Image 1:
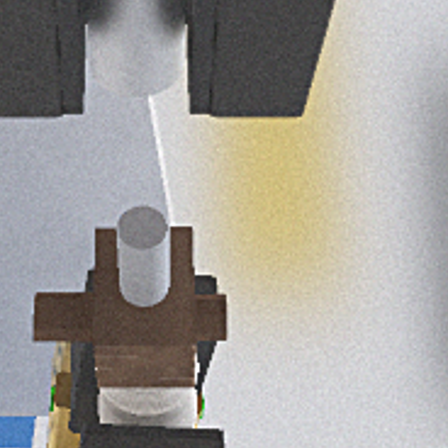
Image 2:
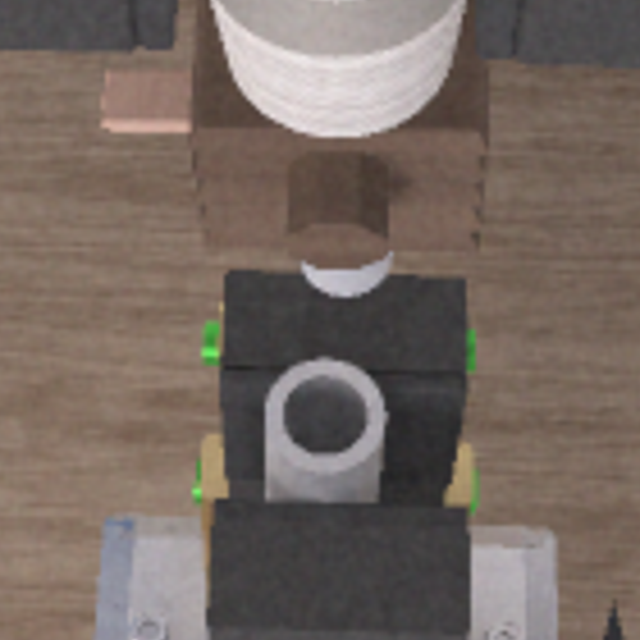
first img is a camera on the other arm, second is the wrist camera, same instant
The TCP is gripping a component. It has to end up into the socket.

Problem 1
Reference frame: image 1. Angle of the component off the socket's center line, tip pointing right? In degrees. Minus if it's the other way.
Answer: -1
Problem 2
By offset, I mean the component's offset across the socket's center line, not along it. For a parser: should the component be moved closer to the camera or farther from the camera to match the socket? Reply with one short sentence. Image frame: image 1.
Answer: It should be moved farther from the camera.
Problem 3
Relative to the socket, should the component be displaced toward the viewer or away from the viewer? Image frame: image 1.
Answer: Away from the viewer
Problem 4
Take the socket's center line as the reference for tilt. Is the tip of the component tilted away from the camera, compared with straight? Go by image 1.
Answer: No
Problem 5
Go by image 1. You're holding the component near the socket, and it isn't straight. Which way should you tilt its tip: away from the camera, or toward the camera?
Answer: away
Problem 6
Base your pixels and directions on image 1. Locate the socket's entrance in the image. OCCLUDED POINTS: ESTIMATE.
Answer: [136, 61]
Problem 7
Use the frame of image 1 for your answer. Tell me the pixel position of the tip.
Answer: [142, 227]
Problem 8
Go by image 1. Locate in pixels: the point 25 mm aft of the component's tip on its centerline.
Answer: [145, 321]
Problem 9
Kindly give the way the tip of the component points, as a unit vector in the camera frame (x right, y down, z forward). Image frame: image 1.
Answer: [-0.02, -0.61, -0.79]
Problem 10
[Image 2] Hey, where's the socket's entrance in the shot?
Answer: [325, 415]
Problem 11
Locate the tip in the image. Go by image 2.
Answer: [345, 255]
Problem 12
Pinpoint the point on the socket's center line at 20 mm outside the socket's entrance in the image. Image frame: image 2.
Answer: [329, 306]
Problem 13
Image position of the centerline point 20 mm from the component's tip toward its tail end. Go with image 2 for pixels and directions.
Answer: [342, 113]
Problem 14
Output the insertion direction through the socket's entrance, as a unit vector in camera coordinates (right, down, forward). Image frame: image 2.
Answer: [-0.01, 0.55, 0.84]
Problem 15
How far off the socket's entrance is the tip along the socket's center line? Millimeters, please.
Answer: 29.6 mm
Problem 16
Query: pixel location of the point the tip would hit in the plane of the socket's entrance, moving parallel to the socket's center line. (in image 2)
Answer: [337, 424]
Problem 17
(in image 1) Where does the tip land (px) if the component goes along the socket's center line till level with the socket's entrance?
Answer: [143, 68]
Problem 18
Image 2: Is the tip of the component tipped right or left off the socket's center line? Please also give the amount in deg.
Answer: right, 2°
